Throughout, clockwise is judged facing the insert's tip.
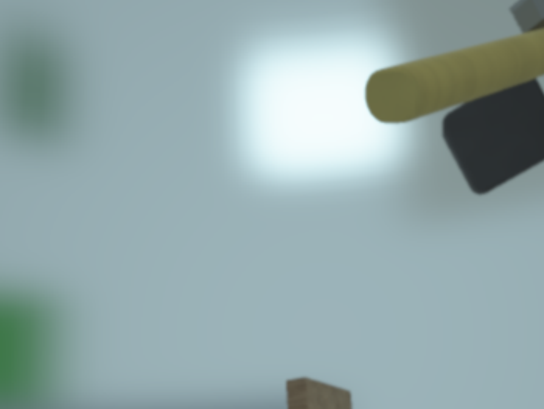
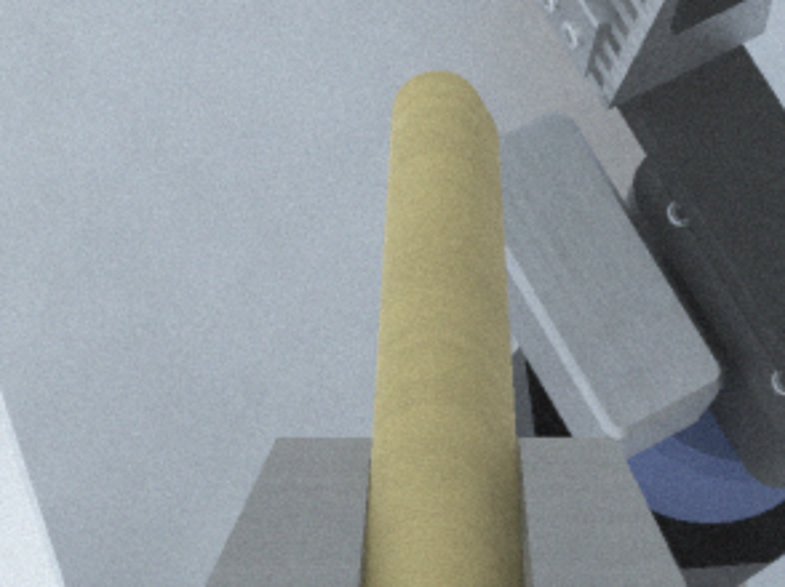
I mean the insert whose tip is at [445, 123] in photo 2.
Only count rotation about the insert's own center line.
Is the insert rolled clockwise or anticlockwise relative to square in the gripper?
Clockwise
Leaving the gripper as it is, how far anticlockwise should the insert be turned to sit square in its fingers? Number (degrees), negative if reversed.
29
